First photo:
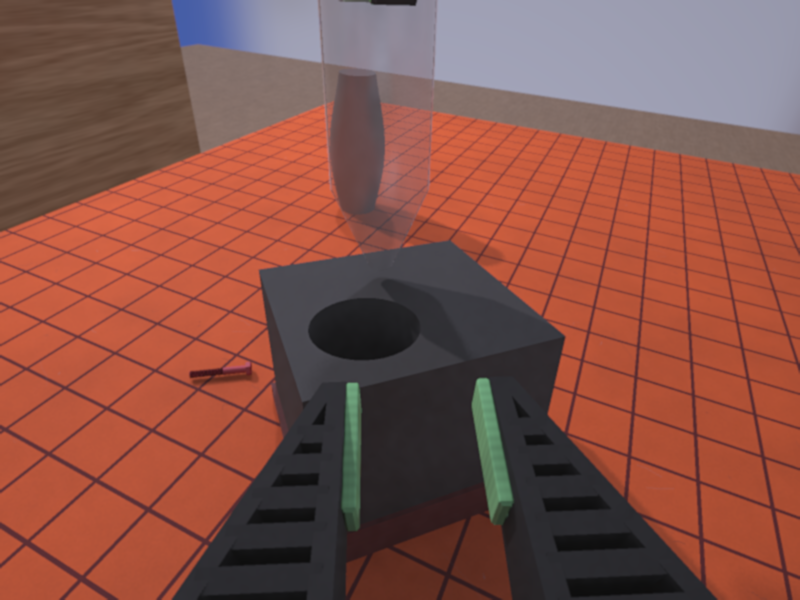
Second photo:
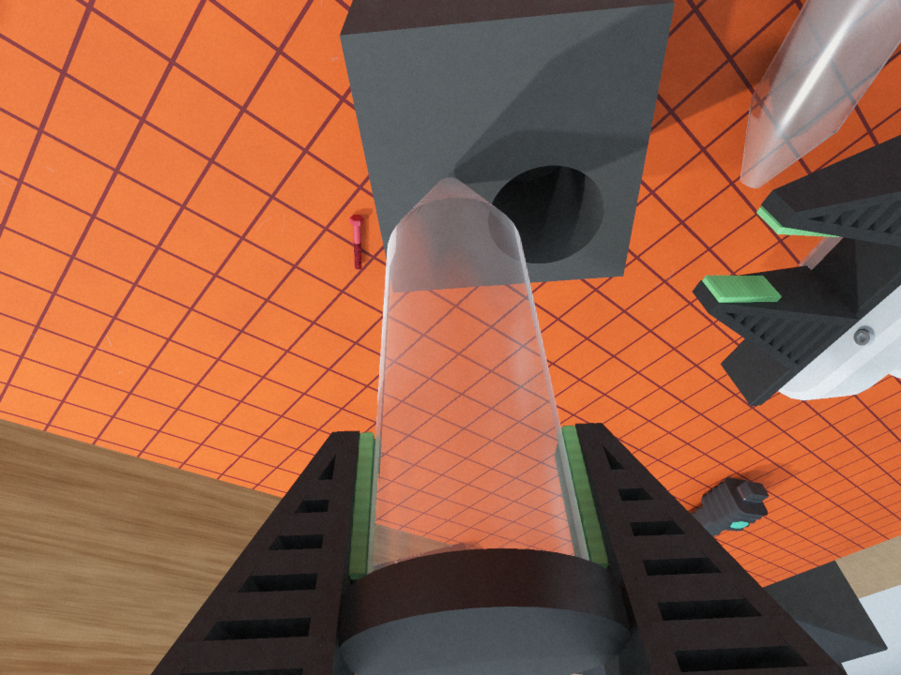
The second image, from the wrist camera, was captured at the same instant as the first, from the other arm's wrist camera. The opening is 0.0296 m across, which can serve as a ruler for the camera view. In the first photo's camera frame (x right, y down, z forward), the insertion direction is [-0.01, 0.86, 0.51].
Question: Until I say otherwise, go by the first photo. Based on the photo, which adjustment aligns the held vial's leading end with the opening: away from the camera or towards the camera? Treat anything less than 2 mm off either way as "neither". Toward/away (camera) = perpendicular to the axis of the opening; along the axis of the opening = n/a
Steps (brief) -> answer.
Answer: The first photo: tip at [380, 265], opening at [364, 326]
The second photo: tip at [449, 190], opening at [545, 218]
Let g be the gap along the axis, d the offset away from the first photo's camera, and s the offset to the right in the first photo
s ≈ 4.7 mm
In the first photo it looks 18.6 mm out along the axis: 0.83 g + 0.55 d - 0.01 s = 18.6
In the second photo it looks -20.0 mm across the axis (right is positive): -0.85 d + 0.53 s = -20.0
Solving: g = 4.9 mm, d = 26.5 mm
Answer: towards

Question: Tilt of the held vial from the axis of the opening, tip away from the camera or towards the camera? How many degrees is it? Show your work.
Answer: If it were straight, the held vial would be seen about 64° from end-on
It's seen about 62° from end-on
Its tail end leans 64 - 62 = 2° towards the camera, so its tip points away from the camera
Answer: away, 2 degrees
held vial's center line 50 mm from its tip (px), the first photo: [378, 89]
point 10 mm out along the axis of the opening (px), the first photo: [363, 293]
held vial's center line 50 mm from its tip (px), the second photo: [461, 346]
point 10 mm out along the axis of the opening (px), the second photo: [551, 241]
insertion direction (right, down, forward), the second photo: [-0.01, -0.72, 0.69]
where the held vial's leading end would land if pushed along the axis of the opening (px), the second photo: [449, 180]
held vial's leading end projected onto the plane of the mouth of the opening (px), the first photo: [380, 278]
